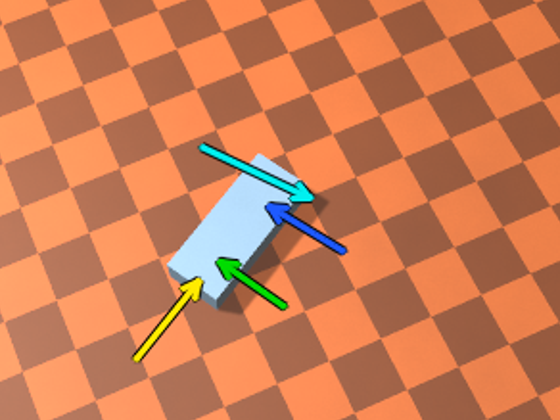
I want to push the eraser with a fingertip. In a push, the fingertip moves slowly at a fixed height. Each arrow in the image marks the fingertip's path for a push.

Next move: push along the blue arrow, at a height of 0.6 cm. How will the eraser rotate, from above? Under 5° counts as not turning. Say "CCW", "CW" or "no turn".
CCW
